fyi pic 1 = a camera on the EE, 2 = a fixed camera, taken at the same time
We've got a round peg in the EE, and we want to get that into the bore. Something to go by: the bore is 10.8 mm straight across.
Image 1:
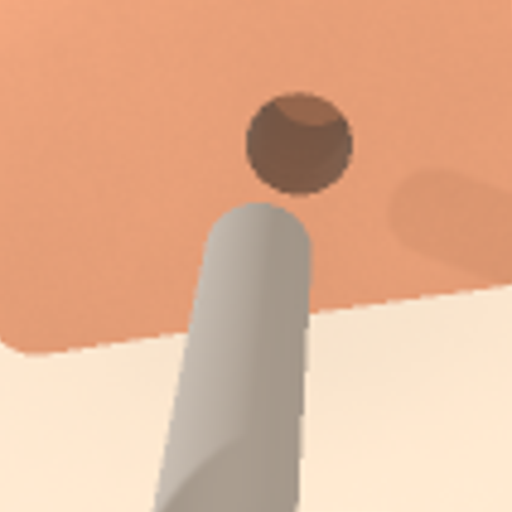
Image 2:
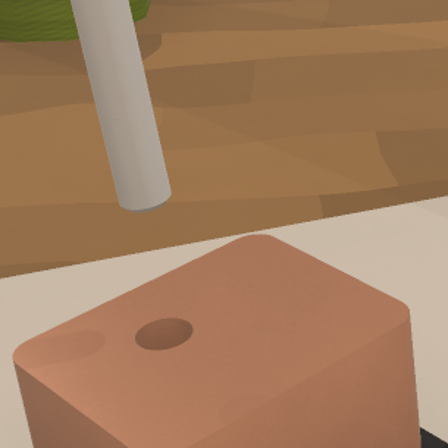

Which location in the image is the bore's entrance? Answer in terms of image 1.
(299, 144)
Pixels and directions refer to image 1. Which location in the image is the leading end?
(259, 248)
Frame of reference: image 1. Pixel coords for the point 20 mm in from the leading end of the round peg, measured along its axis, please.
(246, 343)
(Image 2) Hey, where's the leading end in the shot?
(146, 203)
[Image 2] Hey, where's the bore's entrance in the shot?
(164, 333)
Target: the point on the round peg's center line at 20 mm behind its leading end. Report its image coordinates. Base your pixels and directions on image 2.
(123, 101)
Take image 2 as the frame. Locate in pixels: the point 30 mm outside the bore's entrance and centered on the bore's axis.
(138, 191)
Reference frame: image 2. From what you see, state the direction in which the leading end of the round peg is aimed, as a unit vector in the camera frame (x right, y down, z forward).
[0.12, 0.90, 0.41]
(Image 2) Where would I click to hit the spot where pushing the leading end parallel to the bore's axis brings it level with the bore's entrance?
(167, 324)
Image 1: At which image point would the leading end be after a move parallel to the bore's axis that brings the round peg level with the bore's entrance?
(280, 167)
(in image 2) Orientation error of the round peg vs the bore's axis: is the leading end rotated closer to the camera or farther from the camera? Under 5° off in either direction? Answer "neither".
neither
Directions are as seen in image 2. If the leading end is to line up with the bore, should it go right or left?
Left
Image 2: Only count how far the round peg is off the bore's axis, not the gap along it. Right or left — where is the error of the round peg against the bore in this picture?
Right
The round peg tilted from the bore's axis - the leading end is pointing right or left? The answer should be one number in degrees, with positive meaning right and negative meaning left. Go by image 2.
3
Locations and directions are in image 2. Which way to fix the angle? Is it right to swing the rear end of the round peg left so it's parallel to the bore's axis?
No
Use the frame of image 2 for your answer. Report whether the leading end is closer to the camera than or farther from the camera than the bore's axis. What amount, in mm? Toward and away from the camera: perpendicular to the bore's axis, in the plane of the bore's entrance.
3.0 mm farther
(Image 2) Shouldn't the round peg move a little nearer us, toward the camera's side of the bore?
Yes
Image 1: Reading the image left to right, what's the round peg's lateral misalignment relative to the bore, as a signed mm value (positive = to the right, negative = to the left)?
-1.3 mm
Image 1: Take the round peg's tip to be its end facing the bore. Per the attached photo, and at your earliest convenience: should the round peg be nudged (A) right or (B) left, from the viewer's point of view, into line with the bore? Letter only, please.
A
